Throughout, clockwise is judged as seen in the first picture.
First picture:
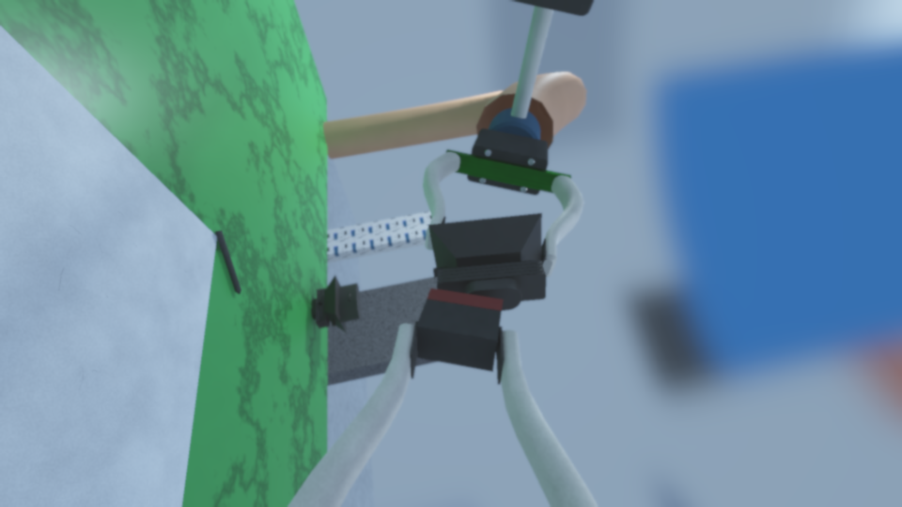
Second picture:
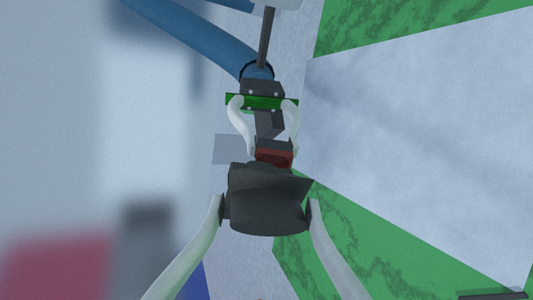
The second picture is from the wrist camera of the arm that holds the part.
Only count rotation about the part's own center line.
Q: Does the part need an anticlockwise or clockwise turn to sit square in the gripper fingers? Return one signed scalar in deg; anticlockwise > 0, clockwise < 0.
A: -15.0

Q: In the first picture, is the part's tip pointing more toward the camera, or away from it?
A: toward

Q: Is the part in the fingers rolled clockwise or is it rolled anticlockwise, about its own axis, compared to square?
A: anticlockwise
